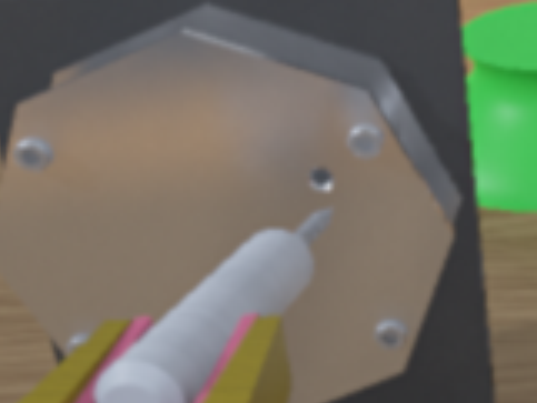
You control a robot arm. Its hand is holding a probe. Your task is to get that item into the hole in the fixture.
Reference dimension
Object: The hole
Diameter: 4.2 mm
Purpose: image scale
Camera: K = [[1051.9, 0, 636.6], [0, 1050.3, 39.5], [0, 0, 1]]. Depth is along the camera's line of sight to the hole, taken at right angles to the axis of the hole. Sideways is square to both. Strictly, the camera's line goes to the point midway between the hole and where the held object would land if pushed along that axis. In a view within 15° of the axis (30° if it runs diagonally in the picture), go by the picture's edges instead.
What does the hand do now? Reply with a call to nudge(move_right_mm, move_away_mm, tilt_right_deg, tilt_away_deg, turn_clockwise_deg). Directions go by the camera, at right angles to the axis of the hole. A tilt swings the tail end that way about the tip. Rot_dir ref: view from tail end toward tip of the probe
nudge(-4.3, 2.4, 11, 4, 0)

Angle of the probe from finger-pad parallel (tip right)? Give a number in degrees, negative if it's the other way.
+6
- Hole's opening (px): (320, 178)
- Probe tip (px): (330, 209)
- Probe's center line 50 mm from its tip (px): (204, 338)
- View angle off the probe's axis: 30°
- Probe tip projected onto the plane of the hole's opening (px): (345, 177)
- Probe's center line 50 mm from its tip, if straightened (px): (255, 383)
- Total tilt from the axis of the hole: 12°
